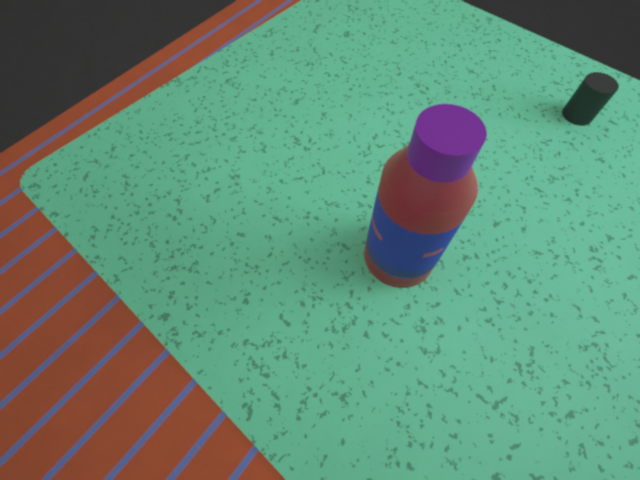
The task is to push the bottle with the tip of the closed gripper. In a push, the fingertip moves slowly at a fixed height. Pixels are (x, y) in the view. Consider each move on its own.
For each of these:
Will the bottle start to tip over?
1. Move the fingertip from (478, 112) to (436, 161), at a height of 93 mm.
Yes
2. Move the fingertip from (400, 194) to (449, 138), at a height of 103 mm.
Yes
